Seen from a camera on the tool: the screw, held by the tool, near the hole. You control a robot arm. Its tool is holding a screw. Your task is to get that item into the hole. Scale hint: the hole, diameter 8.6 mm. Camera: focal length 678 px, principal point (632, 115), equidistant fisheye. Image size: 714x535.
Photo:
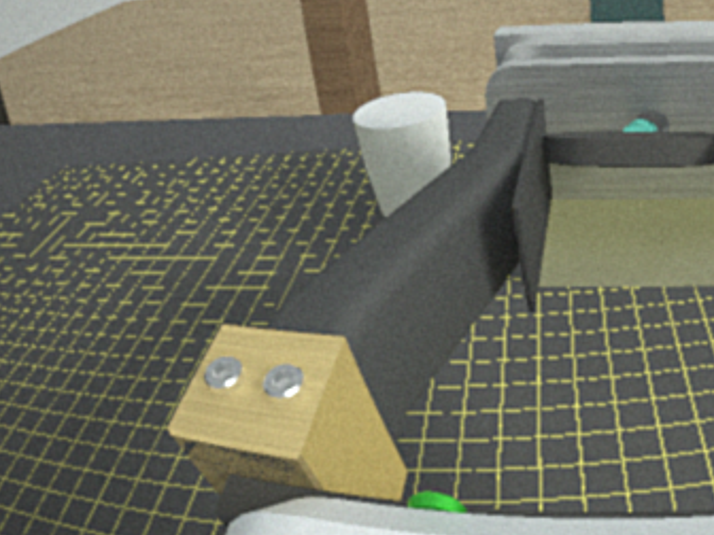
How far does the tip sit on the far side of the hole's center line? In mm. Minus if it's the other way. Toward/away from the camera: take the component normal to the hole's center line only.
0.1
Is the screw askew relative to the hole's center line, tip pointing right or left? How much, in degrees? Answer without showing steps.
right, 2°
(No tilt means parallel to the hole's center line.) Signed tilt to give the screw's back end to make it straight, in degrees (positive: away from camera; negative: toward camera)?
+21°
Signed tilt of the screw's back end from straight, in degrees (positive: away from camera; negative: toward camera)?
-21°
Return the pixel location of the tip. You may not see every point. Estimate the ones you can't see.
(641, 135)
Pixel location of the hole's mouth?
(651, 126)
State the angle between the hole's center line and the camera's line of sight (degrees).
24°
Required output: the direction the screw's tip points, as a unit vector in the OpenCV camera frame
[0.05, -0.03, 1.00]
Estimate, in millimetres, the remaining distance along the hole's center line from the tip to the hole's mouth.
5.6 mm
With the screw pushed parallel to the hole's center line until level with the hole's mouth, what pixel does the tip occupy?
(642, 126)
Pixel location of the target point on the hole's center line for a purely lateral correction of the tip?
(651, 135)
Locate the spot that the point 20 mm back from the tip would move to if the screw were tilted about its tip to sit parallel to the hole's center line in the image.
(639, 175)
